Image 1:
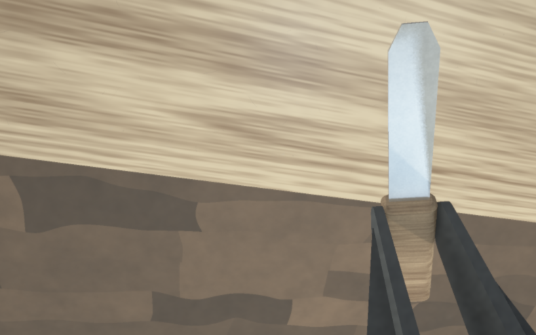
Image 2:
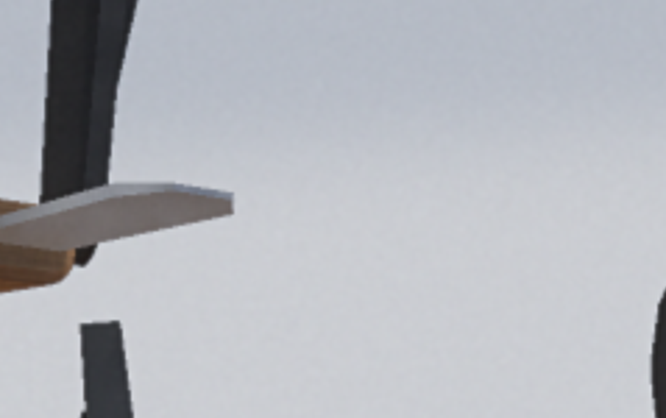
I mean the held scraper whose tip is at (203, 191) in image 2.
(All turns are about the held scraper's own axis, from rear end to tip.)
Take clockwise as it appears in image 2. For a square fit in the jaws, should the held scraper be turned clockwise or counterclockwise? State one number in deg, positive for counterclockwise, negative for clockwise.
4
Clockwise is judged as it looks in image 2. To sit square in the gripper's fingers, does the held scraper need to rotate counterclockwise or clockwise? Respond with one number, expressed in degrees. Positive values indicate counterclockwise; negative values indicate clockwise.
4
